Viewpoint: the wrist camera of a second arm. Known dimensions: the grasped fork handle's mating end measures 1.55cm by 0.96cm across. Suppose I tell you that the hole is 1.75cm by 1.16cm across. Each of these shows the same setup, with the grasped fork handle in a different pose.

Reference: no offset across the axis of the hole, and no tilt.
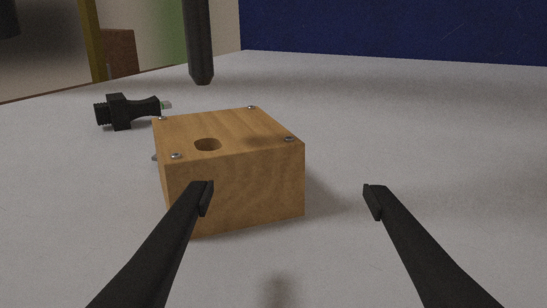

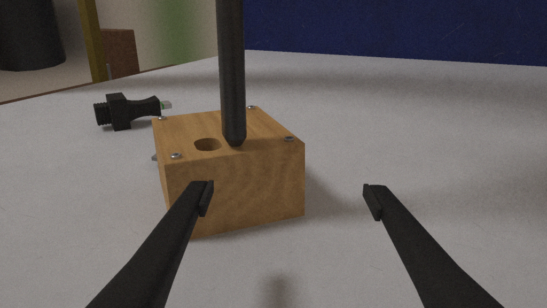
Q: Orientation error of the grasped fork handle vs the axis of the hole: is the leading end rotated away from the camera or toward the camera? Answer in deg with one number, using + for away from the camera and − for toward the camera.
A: -1
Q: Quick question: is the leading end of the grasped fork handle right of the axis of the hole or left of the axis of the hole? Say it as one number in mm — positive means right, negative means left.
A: 12
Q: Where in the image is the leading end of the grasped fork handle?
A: (234, 143)
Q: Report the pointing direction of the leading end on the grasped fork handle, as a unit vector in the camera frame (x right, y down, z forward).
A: [0.00, 0.94, 0.35]

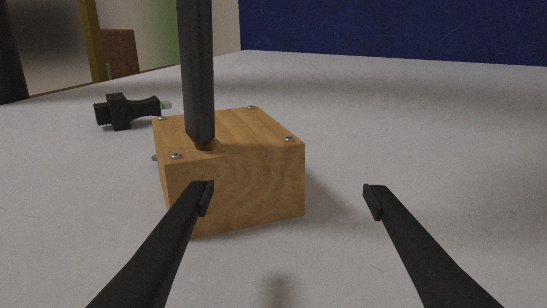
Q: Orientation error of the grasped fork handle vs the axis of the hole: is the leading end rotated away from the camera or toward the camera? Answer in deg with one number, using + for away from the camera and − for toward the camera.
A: 10
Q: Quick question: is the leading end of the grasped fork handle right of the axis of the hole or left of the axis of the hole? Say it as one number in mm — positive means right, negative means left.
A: -3
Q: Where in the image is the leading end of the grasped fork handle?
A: (200, 141)
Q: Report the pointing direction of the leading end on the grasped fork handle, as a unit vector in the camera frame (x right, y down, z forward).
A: [-0.05, 0.86, 0.51]

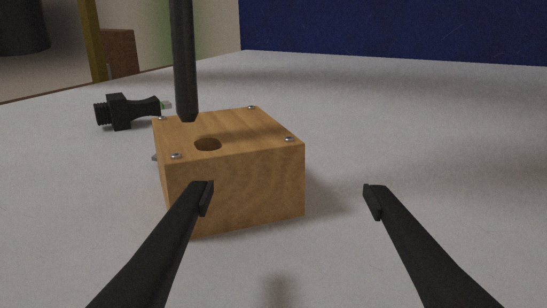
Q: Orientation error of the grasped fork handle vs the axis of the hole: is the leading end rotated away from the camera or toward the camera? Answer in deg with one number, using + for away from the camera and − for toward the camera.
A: -10
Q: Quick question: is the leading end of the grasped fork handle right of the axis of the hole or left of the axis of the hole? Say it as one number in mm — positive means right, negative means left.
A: -8
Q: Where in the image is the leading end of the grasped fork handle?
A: (187, 121)
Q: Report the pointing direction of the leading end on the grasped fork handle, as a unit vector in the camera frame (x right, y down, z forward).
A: [0.02, 0.98, 0.21]

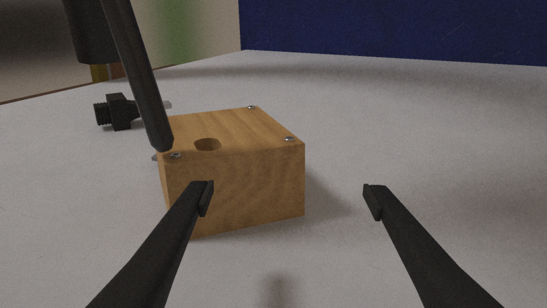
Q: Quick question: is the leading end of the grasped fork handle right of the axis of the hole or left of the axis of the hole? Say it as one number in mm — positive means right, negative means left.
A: -18
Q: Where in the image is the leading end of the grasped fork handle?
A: (164, 148)
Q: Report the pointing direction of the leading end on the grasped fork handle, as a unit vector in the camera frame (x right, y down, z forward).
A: [0.20, 0.90, 0.37]

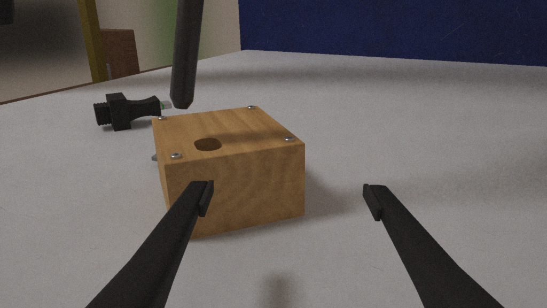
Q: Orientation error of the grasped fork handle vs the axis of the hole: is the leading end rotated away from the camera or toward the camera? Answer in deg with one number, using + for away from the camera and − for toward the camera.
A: -2
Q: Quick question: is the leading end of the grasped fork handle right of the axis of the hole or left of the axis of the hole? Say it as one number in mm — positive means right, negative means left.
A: -10
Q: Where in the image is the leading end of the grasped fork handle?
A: (180, 106)
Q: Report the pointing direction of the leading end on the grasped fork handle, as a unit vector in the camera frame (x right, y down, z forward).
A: [-0.16, 0.94, 0.29]
